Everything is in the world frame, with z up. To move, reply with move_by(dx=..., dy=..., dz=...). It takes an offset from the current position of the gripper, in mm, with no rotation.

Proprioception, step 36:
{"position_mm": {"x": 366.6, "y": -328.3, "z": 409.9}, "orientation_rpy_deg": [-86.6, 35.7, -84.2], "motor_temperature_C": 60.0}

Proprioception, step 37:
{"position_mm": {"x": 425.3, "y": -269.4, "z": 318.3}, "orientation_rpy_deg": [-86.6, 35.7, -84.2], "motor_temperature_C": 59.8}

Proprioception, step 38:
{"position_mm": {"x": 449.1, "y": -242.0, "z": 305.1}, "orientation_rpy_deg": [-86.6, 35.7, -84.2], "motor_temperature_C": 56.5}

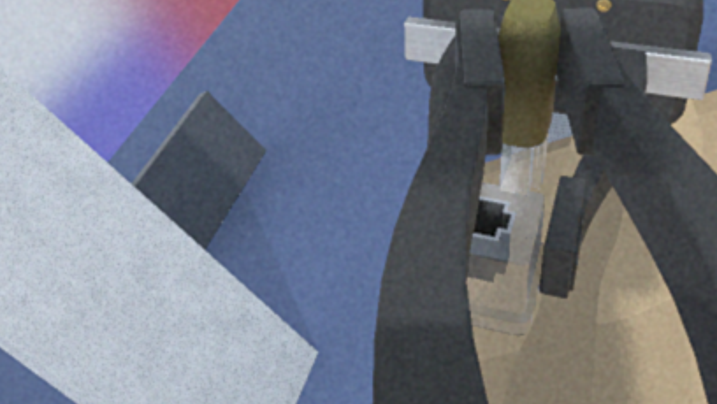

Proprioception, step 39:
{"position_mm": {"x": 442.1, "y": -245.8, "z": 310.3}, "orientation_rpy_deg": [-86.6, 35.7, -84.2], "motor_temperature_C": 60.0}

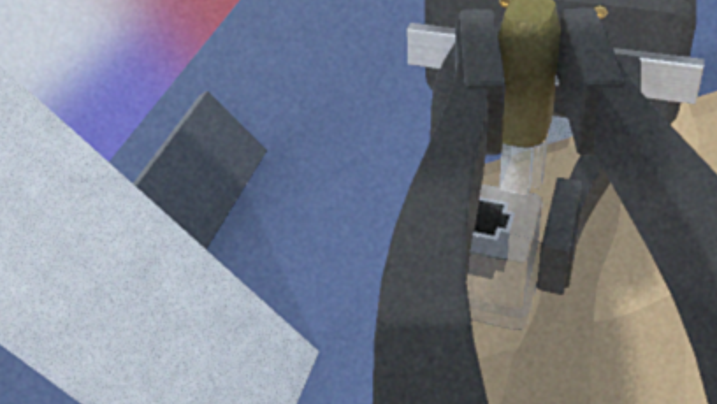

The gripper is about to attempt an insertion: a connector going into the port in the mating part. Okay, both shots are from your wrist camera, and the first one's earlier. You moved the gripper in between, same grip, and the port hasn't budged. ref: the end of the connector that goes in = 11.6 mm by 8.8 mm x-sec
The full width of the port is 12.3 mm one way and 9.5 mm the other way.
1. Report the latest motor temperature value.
60.0 C
